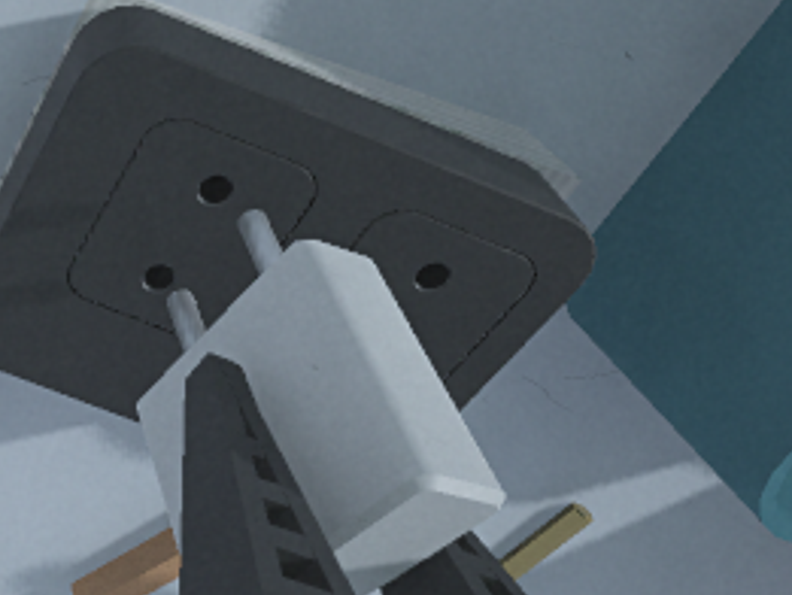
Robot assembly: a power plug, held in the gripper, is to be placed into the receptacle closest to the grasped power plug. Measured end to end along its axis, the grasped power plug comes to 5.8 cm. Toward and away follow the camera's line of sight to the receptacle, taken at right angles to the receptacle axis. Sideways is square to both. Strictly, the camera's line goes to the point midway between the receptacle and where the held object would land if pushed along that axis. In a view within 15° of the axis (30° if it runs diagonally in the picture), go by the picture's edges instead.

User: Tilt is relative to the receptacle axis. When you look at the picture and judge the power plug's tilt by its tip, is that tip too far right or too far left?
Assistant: The tip is too far left.

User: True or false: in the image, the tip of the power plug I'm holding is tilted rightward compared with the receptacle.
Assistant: False

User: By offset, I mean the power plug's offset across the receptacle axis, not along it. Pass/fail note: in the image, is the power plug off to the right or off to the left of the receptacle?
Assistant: Off to the right

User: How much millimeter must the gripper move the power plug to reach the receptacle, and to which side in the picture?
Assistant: 3.3 mm to the left

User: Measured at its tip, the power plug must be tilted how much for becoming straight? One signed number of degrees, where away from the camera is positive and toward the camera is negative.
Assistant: +15°

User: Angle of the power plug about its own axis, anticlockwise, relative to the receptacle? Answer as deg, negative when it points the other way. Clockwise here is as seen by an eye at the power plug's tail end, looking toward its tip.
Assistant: -5

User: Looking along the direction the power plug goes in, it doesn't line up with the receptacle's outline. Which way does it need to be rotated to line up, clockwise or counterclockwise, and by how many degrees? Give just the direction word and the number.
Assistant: counterclockwise 5
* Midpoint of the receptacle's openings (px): (186, 236)
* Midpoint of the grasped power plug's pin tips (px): (213, 259)
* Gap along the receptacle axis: 7.3 mm
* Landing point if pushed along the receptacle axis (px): (207, 236)
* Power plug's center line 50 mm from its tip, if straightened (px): (264, 471)
